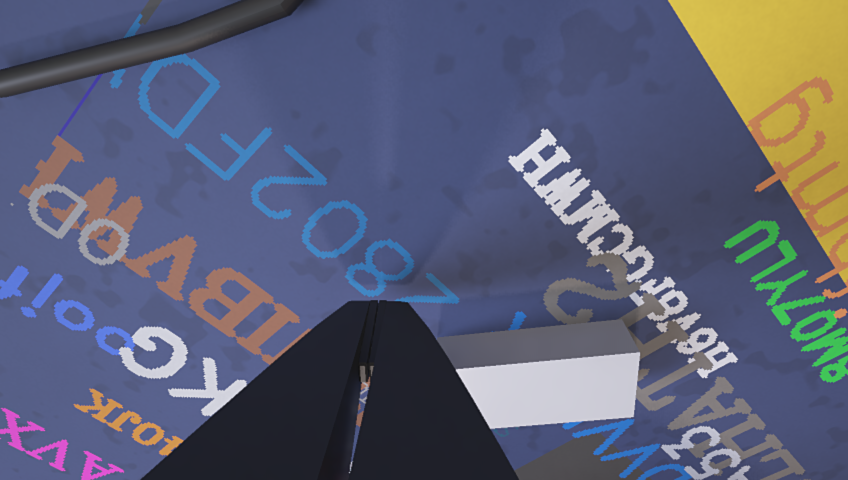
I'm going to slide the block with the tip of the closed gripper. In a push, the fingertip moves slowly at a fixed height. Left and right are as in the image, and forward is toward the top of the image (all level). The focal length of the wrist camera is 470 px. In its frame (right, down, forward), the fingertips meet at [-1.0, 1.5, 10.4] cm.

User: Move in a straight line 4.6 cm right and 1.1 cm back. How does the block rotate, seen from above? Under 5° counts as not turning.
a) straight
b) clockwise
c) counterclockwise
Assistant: b

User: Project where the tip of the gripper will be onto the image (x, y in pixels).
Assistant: [577, 349]

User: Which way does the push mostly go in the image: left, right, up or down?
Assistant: right
